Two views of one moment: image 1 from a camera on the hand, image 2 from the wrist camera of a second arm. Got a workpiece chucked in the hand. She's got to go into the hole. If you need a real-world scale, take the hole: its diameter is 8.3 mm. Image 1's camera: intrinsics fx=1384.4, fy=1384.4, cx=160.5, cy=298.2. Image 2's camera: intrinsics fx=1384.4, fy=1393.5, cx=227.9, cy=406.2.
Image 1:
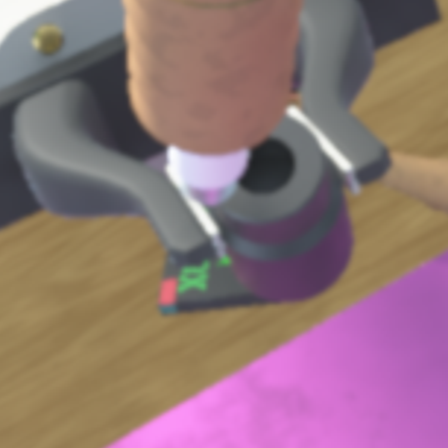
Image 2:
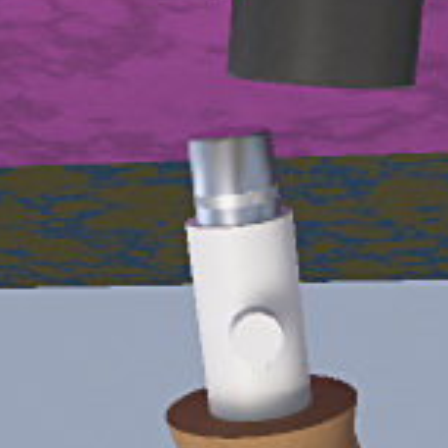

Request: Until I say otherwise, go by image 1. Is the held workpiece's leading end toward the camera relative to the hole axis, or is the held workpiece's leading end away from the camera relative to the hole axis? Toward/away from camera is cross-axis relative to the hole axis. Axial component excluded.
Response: toward
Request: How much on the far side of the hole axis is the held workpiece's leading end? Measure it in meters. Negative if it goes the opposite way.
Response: -0.0012
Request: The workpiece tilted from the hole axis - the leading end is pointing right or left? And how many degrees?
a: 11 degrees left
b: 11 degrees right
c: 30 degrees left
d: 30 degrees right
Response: a
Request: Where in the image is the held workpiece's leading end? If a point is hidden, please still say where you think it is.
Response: (207, 180)
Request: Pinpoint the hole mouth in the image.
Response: (263, 165)
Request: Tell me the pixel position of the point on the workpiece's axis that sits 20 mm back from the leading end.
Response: (210, 103)
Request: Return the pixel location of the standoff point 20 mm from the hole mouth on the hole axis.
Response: (240, 95)
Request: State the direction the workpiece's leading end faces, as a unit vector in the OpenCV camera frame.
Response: [0.02, 0.35, 0.94]
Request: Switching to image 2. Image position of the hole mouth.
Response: (320, 82)
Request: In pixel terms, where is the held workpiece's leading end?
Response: (229, 132)
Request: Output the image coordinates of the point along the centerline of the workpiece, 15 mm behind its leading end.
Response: (249, 303)
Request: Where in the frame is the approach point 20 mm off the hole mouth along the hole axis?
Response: (301, 317)
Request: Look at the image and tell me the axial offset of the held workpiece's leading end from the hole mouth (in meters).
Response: 0.0046
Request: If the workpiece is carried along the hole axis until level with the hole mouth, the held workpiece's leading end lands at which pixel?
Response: (232, 76)
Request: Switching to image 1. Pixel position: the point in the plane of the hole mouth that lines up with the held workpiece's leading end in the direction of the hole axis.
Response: (214, 194)
